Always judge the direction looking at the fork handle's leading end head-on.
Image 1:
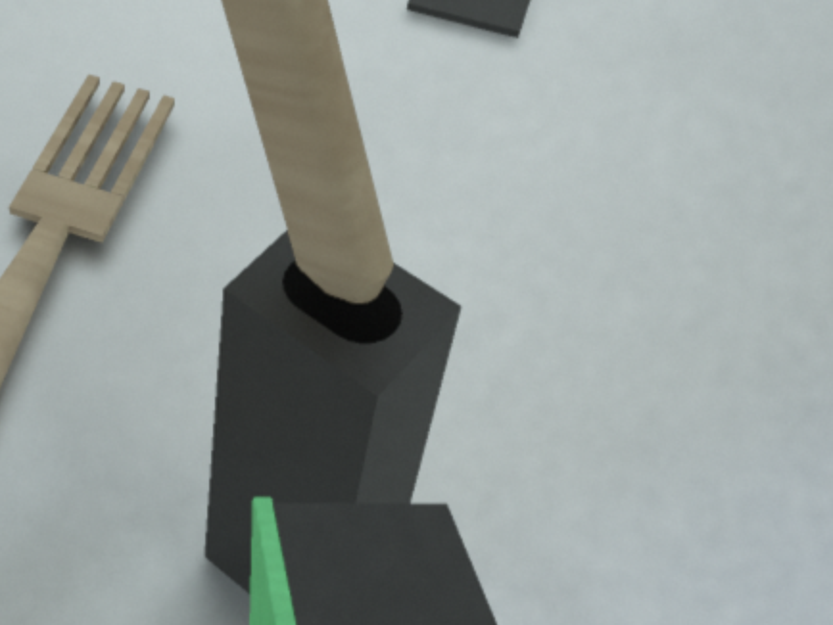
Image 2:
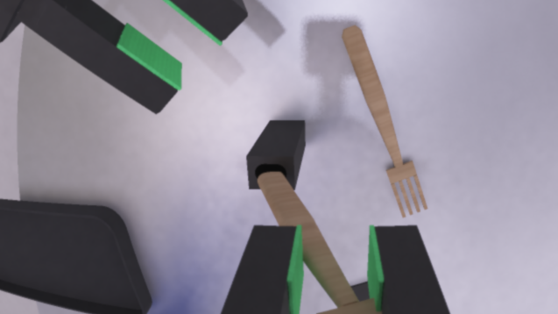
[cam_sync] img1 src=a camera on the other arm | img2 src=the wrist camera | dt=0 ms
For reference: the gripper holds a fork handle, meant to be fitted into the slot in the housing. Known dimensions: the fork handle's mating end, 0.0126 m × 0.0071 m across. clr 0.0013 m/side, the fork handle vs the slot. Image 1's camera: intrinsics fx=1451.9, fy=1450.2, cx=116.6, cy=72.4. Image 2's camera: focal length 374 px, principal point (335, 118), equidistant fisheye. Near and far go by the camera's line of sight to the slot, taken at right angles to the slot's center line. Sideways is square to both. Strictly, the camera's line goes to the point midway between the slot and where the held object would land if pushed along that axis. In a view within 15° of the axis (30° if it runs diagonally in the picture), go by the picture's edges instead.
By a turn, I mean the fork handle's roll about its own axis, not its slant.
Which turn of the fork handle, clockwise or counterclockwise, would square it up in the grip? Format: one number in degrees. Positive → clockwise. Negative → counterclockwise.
0
